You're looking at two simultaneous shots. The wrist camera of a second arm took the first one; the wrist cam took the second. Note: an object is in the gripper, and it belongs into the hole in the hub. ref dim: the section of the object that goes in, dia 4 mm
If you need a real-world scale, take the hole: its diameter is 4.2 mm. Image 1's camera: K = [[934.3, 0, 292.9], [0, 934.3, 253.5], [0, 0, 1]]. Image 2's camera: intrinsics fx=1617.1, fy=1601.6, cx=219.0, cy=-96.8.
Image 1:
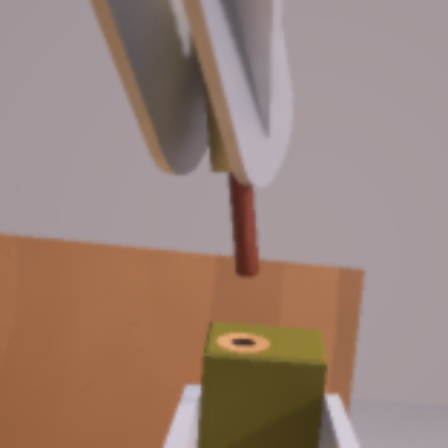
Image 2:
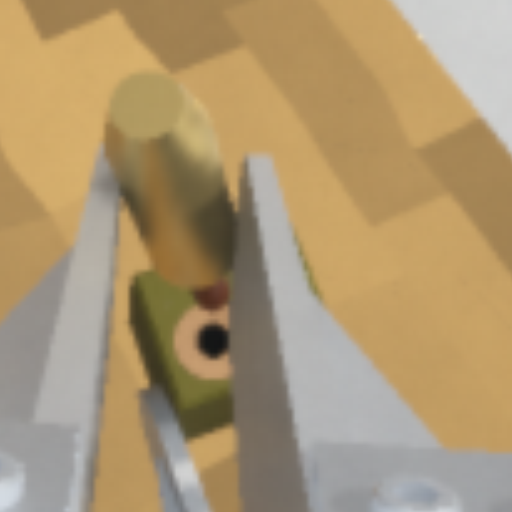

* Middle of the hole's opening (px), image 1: (243, 342)
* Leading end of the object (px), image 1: (248, 275)
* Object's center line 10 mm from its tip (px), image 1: (243, 217)
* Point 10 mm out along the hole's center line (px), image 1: (247, 286)
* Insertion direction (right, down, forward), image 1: [-0.09, 0.97, 0.25]
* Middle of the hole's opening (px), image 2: (213, 340)
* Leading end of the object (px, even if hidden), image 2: (212, 295)
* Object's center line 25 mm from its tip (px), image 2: (186, 219)
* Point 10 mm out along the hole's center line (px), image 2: (219, 316)
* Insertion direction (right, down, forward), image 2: [-0.07, 0.50, 0.86]
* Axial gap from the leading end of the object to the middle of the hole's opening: 11 mm
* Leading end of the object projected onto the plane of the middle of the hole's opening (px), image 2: (206, 323)
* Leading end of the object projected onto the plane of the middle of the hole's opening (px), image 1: (243, 338)
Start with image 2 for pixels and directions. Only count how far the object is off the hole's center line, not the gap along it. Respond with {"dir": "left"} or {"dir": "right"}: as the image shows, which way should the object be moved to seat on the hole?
{"dir": "right"}
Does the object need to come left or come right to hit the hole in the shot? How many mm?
Right, 1 mm
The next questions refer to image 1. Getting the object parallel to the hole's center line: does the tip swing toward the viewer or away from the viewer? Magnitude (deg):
Away, 3.7 degrees
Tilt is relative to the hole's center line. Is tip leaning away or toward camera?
toward
